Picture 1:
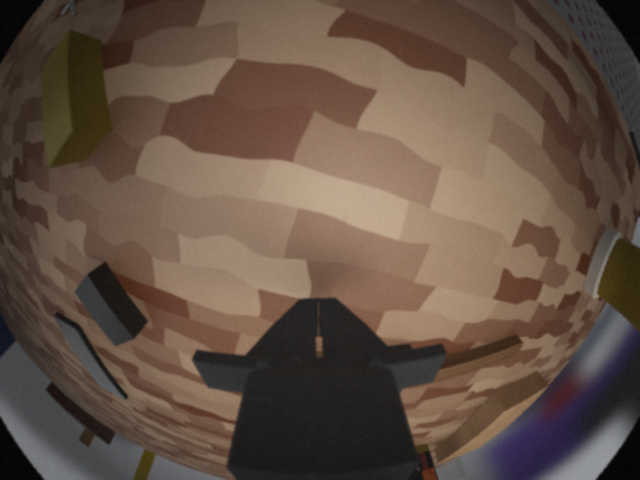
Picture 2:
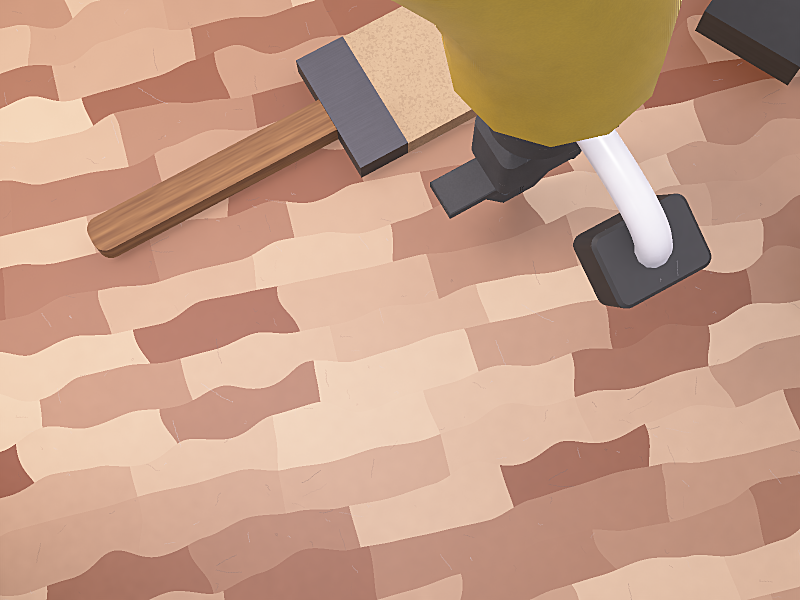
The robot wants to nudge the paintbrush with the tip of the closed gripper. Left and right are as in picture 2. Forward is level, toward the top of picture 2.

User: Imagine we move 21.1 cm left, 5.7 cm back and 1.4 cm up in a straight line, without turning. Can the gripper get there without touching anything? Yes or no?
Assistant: Yes
